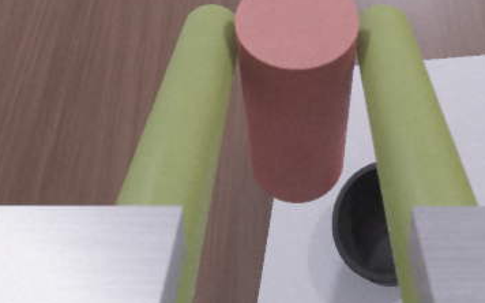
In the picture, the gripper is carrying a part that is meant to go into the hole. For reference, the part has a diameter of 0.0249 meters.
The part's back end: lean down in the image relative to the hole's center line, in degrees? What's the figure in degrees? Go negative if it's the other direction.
-7
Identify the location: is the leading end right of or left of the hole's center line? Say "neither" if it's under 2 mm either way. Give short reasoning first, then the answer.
Leading end at (296, 158), hole at (384, 217)
Gap along the axis ≈ 20.4 mm
Pushed straight in, it lands at (328, 181)
Its miss has a component of 54.3 px left
Scale that way ≈ 3.36 px/mm
Offset = 54.3 / 3.36 = 16.2 mm
=> Left
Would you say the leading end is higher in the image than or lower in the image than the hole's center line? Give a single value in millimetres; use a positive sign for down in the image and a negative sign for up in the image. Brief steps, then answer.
Leading end at (296, 158), hole at (384, 217)
Gap along the axis ≈ 20.4 mm
Pushed straight in, it lands at (328, 181)
Its miss has a component of 44.6 px up in the image
Scale that way ≈ 3.64 px/mm
Offset = 44.6 / 3.64 = 12.3 mm
=> -12.3
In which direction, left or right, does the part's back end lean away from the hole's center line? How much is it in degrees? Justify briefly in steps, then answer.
Leading end at (296, 158)
50 mm back along its center line: (296, 40)
If it were straight, that would be at (189, 78)
The difference has a component of 94.8 px right
At about 4.26 px/mm, that's 94.8 / 4.26 = 22.3 mm
Its back end leans asin(22.3 / 50) = 26° that way, so its leading end points left
=> Right, 26°
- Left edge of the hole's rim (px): (337, 224)
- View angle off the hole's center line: 24°
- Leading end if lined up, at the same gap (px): (355, 195)
